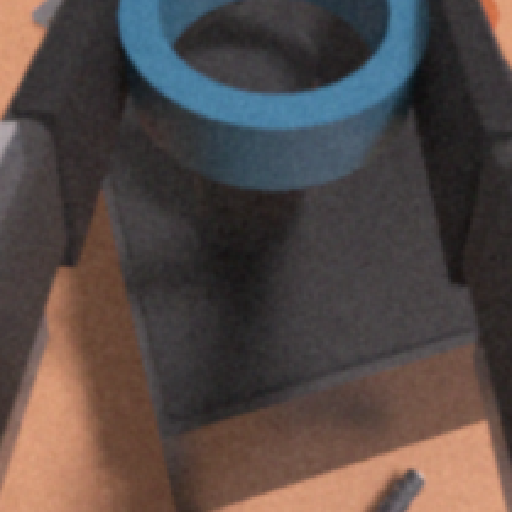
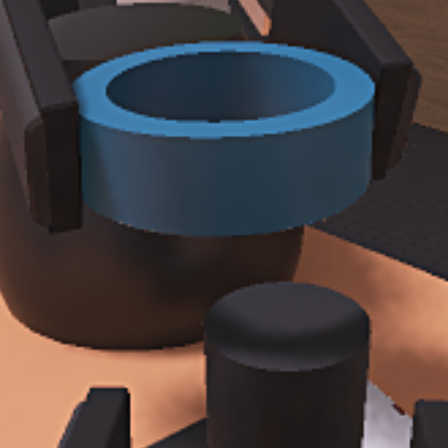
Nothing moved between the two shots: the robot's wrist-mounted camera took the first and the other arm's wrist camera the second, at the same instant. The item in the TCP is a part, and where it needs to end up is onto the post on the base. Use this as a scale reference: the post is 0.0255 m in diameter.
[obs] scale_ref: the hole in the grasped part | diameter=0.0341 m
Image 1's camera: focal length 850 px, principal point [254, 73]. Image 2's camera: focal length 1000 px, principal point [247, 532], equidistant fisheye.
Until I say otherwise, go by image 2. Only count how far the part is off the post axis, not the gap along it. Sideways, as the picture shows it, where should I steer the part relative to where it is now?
Further right
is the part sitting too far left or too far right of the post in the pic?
too far left
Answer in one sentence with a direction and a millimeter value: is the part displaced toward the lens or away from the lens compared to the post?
It is displaced 15.7 mm away from the lens.
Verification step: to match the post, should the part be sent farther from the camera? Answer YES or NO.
NO
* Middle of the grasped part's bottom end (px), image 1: [271, 71]
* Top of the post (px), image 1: [252, 61]
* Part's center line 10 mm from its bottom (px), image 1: [273, 27]
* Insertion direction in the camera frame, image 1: [-0.01, 0.65, 0.76]
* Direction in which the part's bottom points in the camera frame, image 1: [-0.01, 0.65, 0.76]
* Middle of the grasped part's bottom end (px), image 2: [222, 172]
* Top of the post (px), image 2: [287, 323]
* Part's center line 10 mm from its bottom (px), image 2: [221, 112]
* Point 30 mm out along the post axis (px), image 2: [289, 137]
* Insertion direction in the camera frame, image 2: [0.01, 0.72, 0.69]
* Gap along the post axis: 18.1 mm
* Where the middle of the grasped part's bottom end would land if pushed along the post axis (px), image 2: [225, 273]
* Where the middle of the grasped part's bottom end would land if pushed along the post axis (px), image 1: [268, 138]
